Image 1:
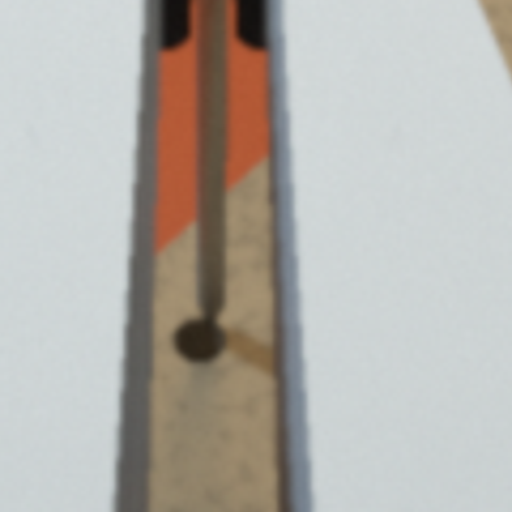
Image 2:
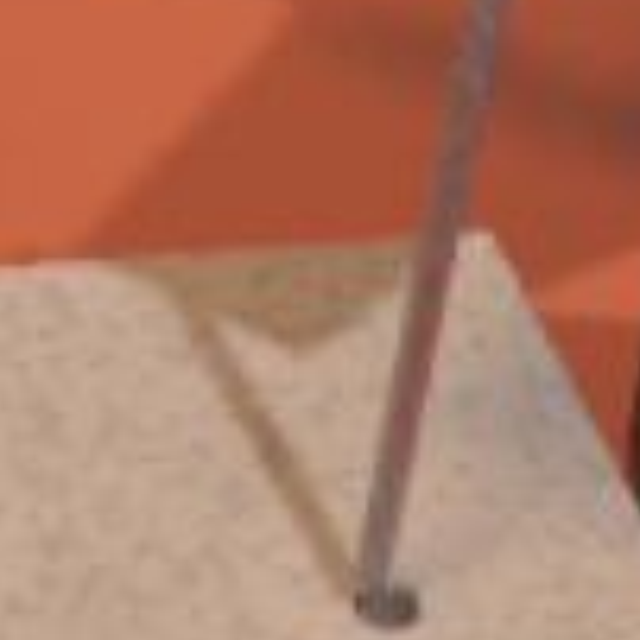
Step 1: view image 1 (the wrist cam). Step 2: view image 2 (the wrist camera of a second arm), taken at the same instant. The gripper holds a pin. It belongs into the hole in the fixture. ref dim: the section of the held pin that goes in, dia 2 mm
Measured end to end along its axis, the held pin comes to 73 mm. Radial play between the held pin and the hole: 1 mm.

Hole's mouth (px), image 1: x=199, y=340
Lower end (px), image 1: x=211, y=326
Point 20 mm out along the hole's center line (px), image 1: x=198, y=147
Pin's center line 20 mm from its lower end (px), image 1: x=211, y=168
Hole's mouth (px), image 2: x=387, y=607
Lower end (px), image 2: x=365, y=608
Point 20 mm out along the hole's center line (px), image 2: x=422, y=315
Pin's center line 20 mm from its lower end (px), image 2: x=427, y=295
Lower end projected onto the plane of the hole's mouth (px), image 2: x=365, y=610
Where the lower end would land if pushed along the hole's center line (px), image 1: x=211, y=327
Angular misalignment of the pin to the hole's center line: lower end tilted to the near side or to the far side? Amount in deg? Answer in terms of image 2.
7 degrees to the near side
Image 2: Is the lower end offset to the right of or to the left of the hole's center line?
Left
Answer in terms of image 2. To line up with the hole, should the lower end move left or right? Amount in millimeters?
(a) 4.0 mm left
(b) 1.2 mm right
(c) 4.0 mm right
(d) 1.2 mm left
b
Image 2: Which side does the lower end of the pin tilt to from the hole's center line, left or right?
Left
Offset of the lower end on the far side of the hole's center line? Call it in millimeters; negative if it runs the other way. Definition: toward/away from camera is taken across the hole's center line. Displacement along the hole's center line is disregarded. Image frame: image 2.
-0.5
